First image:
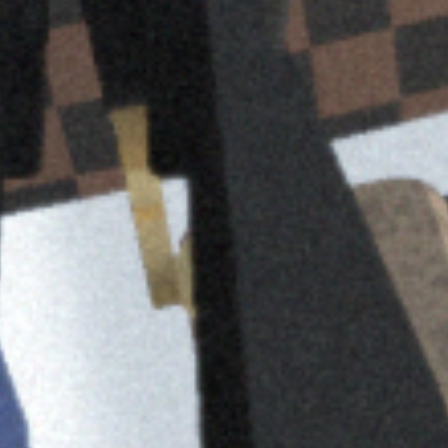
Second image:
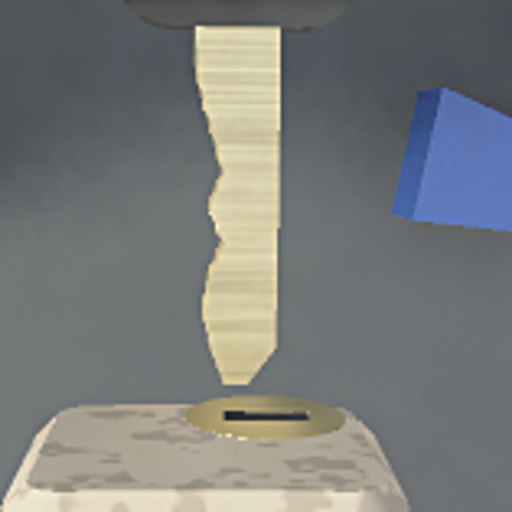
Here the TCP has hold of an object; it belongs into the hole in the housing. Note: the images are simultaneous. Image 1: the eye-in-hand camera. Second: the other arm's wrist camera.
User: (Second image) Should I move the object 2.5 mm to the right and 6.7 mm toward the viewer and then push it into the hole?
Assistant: Not yet. Twist the object 4 deg clockwise, as seen from its back end. Then make that move, and push it straight in.

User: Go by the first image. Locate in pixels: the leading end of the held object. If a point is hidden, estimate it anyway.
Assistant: (165, 298)

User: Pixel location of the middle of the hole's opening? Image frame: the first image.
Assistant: (244, 271)

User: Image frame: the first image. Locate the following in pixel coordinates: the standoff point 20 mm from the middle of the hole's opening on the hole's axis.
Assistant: (223, 106)

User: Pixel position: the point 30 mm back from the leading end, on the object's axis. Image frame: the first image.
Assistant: (113, 30)

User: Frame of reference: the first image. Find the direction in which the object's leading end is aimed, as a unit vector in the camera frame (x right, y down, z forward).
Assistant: [0.16, 0.79, 0.60]

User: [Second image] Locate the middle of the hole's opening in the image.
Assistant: (265, 416)

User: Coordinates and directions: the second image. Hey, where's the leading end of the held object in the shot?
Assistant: (234, 380)

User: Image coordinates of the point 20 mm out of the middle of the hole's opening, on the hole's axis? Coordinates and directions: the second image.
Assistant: (270, 156)

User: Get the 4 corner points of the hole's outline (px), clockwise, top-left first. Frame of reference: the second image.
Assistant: (222, 411), (306, 412), (309, 421), (223, 420)

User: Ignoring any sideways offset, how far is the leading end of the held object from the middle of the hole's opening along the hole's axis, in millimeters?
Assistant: 1.1 mm

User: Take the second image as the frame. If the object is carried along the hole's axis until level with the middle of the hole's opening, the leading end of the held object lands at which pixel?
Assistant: (234, 393)

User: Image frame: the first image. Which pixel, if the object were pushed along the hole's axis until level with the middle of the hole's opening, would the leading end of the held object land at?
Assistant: (166, 306)

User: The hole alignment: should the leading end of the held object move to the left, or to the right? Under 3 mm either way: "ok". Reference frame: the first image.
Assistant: Right

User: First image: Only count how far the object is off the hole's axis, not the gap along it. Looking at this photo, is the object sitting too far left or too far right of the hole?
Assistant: It's sitting too far left.
